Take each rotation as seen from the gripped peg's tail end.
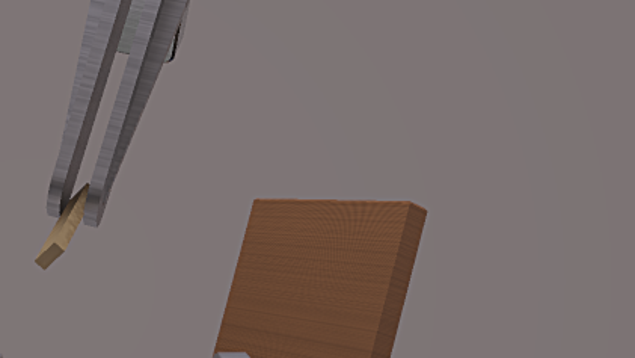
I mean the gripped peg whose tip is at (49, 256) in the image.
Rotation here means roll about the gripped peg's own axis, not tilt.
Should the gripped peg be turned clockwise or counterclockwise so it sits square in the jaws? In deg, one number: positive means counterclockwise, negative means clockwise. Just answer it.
-32
